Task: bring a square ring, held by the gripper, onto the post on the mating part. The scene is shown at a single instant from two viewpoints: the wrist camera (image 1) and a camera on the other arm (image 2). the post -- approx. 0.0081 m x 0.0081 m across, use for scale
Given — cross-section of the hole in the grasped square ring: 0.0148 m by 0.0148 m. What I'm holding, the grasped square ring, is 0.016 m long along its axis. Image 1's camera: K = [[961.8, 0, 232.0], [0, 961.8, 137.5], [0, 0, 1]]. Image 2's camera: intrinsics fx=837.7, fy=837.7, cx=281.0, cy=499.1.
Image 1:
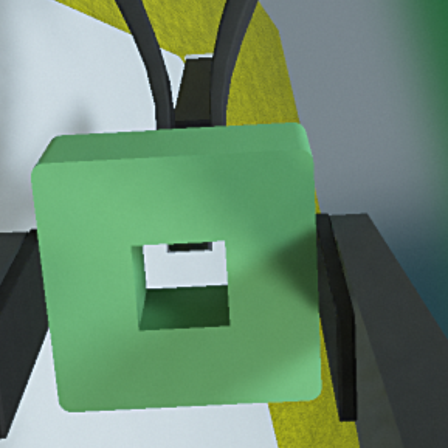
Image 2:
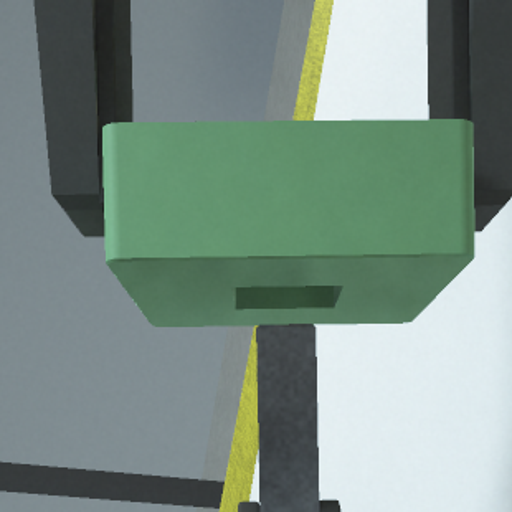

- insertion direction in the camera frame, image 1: [0.00, -0.28, 0.96]
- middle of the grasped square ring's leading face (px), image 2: [286, 298]

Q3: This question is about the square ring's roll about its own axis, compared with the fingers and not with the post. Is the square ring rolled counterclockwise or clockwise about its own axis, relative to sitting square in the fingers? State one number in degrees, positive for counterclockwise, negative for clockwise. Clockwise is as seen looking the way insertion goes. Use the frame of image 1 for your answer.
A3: 0
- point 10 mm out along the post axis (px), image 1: [185, 254]

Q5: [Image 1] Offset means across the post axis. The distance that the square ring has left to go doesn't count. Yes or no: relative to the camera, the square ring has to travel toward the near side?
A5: Yes

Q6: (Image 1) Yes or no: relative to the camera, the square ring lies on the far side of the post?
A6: Yes
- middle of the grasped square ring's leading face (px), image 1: [185, 247]
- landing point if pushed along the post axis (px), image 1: [186, 238]

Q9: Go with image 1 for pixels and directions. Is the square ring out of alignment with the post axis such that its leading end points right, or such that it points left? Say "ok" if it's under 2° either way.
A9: ok
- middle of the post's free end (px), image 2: [285, 328]
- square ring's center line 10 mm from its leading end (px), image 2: [284, 226]
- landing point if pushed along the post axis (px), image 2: [286, 330]
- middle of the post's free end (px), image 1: [187, 232]
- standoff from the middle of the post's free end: 4.5 mm
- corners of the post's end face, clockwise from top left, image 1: [166, 215], [206, 212], [208, 249], [169, 251]
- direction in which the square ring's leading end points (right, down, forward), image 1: [0.00, -0.28, 0.96]
